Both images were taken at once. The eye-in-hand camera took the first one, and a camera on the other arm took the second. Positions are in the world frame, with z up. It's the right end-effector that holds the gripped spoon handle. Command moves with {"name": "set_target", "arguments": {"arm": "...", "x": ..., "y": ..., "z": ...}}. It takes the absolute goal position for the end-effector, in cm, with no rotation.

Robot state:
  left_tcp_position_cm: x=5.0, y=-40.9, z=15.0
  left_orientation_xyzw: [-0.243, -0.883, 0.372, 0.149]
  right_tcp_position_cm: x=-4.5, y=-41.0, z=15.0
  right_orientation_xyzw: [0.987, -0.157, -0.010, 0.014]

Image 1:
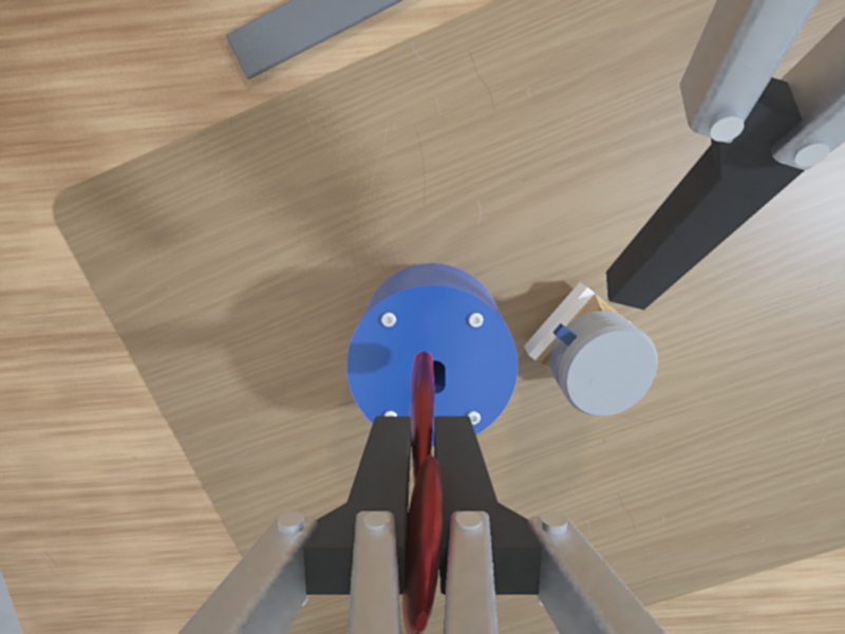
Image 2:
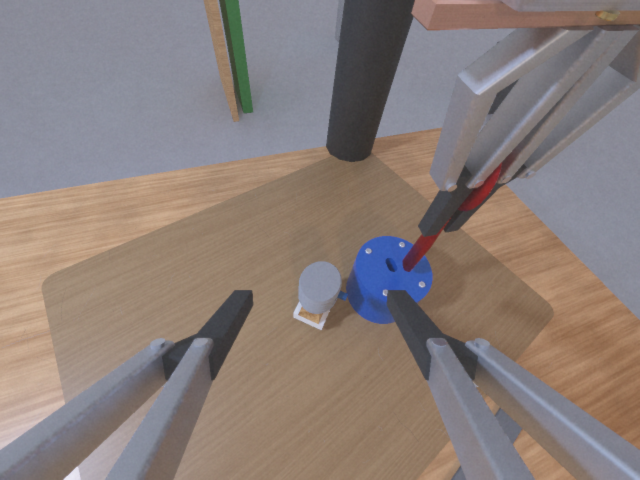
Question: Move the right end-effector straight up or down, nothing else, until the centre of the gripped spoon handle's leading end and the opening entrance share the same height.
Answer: {"name": "set_target", "arguments": {"arm": "right", "x": -4.5, "y": -41.0, "z": 13.8}}
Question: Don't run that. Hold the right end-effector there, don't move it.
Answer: {"name": "set_target", "arguments": {"arm": "right", "x": -4.5, "y": -41.0, "z": 15.0}}
